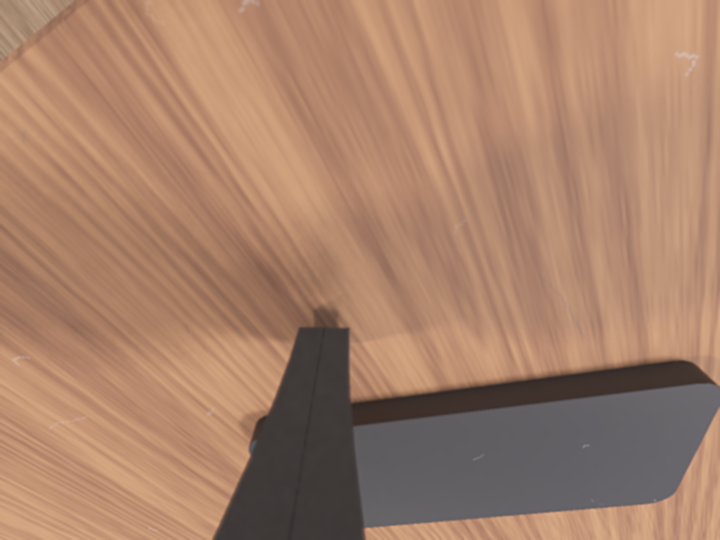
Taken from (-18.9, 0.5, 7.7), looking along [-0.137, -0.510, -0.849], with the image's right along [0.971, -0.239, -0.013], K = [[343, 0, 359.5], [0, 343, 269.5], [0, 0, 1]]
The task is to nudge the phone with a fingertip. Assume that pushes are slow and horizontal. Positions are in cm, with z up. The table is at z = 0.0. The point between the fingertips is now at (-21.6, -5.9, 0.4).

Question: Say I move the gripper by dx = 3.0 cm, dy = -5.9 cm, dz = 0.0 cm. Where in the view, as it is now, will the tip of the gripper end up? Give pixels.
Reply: (452, 445)

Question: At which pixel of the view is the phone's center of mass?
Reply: (467, 461)

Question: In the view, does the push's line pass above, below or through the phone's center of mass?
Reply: Through it

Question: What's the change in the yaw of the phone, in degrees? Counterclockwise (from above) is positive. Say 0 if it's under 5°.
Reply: 0
